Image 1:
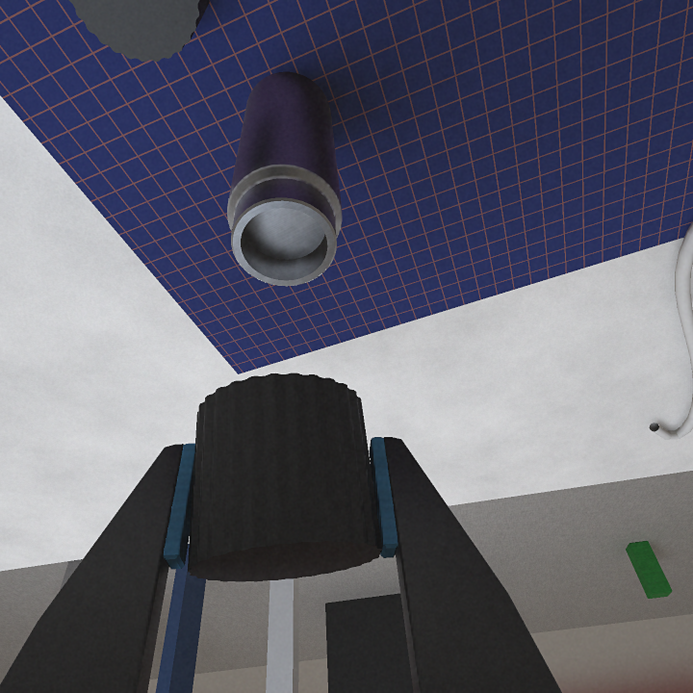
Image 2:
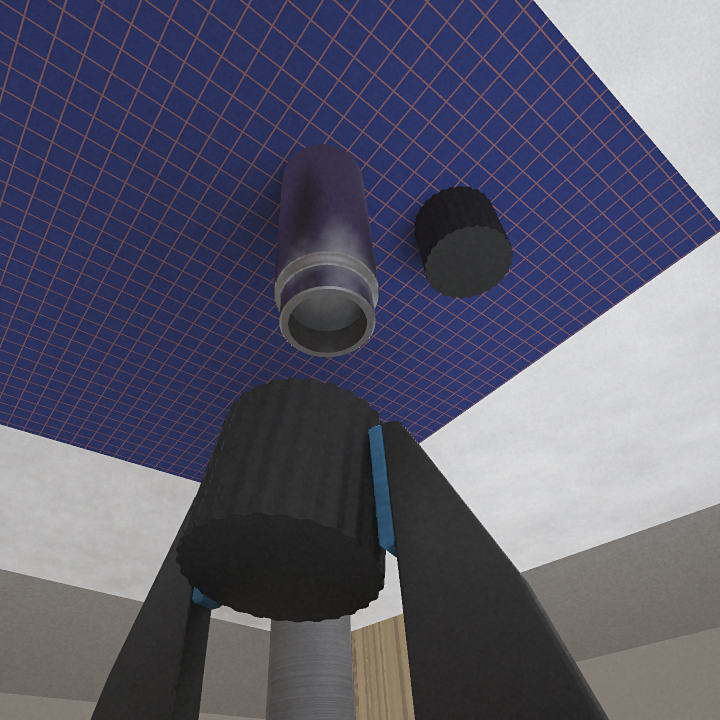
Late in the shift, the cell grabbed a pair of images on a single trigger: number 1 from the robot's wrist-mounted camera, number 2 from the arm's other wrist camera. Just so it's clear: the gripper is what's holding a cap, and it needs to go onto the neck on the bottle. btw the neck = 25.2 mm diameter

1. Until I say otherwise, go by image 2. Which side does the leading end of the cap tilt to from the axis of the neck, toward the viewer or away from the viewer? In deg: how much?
Away, 7.3°

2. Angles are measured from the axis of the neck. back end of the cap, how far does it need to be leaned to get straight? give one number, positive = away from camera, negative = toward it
+7.3°

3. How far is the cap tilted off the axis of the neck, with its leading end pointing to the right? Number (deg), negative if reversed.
7.9

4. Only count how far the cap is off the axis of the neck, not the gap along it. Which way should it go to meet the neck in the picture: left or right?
Right

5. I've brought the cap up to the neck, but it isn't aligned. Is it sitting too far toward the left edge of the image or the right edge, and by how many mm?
The left edge, 5.0 mm

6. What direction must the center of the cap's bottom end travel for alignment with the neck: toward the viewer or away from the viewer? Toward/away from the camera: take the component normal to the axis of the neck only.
Away

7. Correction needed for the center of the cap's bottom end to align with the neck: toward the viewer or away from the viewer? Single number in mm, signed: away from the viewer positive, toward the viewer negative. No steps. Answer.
8.5
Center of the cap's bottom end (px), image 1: (281, 413)
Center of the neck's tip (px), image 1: (284, 246)
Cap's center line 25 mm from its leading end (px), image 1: (287, 549)
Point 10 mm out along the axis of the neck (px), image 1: (283, 272)
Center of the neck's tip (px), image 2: (327, 325)
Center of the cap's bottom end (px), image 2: (306, 439)
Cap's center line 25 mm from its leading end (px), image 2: (283, 560)
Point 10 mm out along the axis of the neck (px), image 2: (328, 352)
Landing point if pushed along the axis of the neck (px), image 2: (307, 300)
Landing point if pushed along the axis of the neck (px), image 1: (285, 279)
